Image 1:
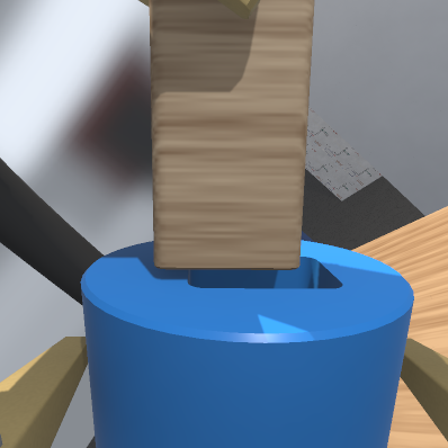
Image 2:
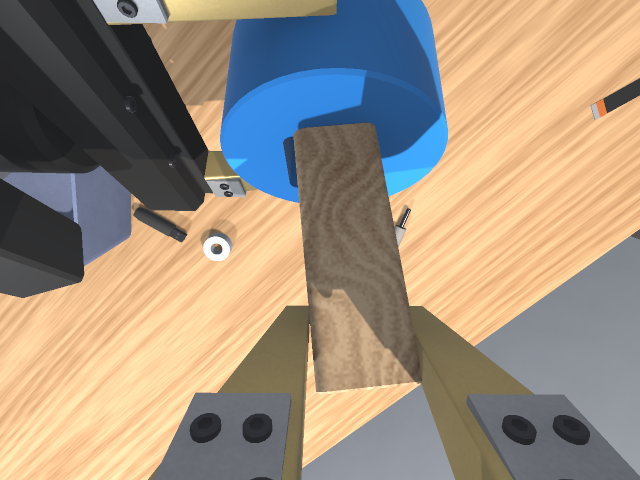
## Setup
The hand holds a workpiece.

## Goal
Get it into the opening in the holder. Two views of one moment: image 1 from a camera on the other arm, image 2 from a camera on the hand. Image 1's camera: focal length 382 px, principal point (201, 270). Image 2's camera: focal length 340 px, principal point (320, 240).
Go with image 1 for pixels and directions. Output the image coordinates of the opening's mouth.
(258, 270)
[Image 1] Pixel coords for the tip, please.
(224, 260)
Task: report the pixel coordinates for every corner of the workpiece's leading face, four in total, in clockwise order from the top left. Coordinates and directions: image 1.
(164, 252), (278, 253), (300, 270), (154, 269)
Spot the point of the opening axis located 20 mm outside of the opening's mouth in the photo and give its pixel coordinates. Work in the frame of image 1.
(262, 189)
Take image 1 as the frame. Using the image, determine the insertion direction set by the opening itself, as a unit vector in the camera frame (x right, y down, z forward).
[-0.01, 0.96, 0.29]
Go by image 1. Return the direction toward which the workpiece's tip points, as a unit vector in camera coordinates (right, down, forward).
[-0.01, 0.98, 0.19]
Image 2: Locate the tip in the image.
(332, 155)
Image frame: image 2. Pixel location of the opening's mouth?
(322, 165)
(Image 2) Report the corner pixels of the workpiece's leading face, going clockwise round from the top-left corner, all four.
(294, 128), (375, 121), (362, 176), (300, 182)
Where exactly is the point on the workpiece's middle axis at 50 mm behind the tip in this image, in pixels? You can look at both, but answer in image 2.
(351, 295)
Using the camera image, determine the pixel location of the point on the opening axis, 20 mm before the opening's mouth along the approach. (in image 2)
(322, 213)
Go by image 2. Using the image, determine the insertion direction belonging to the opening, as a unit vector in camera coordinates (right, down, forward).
[0.00, -0.94, 0.34]
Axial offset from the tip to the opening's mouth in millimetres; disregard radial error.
1 mm
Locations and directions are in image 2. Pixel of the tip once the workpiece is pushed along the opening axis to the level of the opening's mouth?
(332, 152)
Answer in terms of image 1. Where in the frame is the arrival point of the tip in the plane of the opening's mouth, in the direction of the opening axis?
(224, 265)
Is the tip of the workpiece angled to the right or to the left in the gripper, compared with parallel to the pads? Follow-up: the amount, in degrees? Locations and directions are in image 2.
Left, 6.0°
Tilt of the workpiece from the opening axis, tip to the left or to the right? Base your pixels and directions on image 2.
Left
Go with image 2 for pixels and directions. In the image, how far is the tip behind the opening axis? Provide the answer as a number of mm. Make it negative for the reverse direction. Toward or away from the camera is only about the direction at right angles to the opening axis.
-8
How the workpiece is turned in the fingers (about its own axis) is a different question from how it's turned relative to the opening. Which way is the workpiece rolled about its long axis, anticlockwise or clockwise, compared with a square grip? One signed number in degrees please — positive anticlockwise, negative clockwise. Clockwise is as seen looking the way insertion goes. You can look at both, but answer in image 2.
0.0
